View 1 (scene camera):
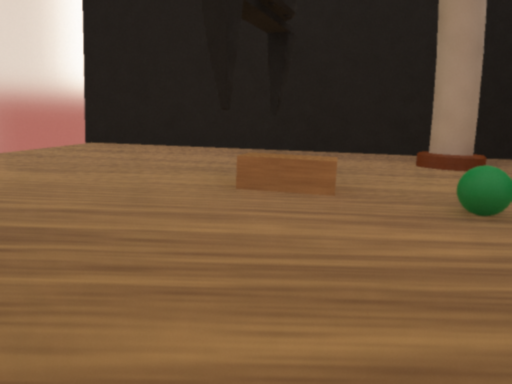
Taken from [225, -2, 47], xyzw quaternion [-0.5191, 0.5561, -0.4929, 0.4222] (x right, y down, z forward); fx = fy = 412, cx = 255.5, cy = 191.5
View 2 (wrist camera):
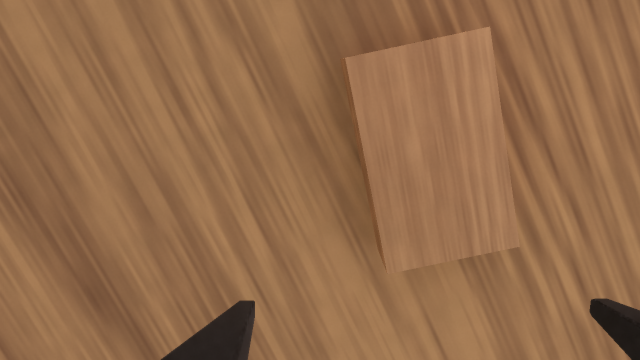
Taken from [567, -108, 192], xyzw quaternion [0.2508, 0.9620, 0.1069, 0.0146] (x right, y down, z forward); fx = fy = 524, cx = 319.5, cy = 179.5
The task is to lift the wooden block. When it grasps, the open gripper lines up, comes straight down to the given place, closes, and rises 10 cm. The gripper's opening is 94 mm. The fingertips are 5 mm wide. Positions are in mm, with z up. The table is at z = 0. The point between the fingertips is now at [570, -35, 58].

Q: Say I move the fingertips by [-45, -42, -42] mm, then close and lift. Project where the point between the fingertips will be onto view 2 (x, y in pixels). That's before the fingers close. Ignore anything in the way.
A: [461, 86]

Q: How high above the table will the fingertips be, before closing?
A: 16 mm

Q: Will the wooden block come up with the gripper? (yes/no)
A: yes
